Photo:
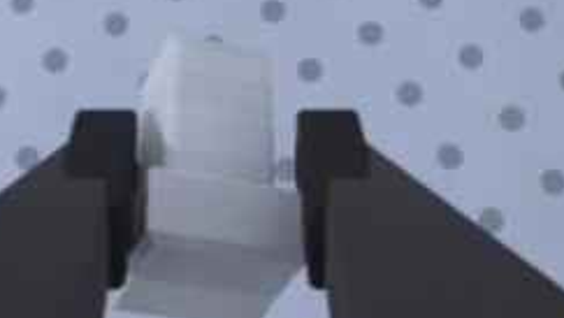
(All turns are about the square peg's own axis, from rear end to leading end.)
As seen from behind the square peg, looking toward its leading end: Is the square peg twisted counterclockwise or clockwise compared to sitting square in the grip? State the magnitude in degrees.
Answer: clockwise, 18°
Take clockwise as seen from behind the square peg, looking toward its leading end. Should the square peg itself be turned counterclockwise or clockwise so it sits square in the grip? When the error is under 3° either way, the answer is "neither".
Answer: counterclockwise
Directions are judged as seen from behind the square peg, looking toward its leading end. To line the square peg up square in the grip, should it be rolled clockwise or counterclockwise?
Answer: counterclockwise
